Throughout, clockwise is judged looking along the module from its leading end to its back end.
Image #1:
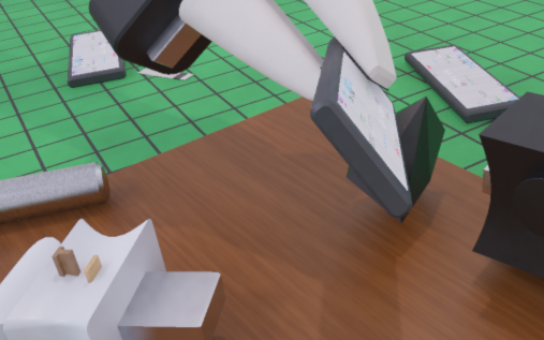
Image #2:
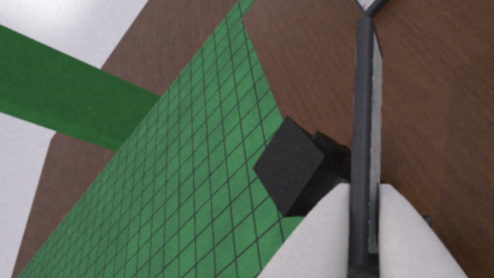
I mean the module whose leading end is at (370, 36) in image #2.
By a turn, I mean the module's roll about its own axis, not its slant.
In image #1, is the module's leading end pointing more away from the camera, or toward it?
toward

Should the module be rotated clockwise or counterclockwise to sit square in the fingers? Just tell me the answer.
counterclockwise
